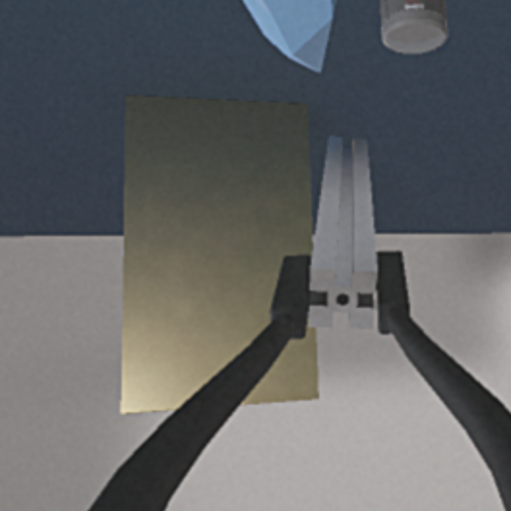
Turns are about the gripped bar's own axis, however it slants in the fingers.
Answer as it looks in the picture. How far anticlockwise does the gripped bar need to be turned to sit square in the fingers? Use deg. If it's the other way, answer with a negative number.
7

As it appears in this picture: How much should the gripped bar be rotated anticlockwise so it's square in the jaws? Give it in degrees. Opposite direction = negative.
7
